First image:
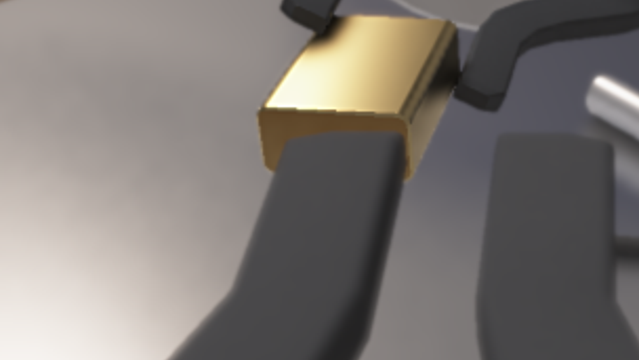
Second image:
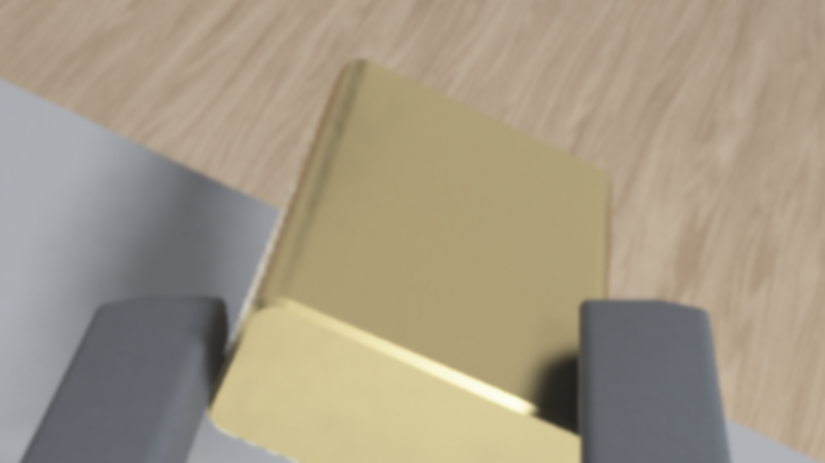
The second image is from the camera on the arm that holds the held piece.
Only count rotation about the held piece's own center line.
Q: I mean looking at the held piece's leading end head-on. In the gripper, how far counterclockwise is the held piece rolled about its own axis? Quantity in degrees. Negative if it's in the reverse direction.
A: 26

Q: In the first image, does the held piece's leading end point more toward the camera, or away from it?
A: toward

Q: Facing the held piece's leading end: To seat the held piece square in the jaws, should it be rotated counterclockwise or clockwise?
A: clockwise

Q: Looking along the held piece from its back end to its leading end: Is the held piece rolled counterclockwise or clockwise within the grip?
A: clockwise

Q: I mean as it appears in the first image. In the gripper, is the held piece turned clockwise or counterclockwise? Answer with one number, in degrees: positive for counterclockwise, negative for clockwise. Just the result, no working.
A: 26
